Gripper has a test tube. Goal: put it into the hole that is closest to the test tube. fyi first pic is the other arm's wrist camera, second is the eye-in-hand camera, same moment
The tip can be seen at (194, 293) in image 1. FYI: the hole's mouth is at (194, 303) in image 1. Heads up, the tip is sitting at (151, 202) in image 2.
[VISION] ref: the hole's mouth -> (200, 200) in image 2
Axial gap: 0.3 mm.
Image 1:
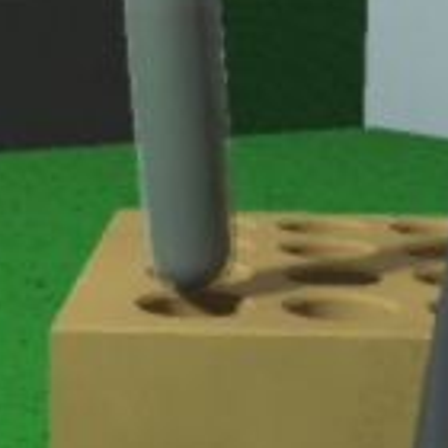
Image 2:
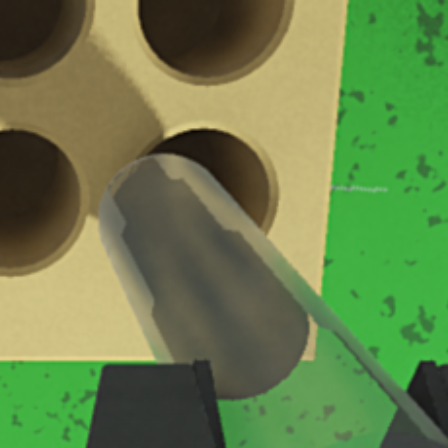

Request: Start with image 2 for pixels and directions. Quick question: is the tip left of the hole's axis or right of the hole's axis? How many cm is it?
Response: Left, 0.7 cm
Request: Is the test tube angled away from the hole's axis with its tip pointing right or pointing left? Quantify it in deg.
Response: Left, 1°
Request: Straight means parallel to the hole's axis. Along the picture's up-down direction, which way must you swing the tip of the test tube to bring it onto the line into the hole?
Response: Downward
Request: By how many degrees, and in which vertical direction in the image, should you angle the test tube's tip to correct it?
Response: 5° down
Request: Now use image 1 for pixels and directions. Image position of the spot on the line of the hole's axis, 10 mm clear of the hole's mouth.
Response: (195, 247)
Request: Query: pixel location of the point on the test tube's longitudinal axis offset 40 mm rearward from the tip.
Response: (177, 71)
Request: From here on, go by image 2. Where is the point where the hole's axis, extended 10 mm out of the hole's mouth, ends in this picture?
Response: (215, 213)
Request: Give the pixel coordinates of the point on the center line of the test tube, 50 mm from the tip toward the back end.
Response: (235, 332)
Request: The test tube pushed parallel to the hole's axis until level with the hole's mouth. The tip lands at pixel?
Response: (151, 202)
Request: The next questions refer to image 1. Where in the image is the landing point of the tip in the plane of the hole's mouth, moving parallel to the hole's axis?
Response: (194, 294)
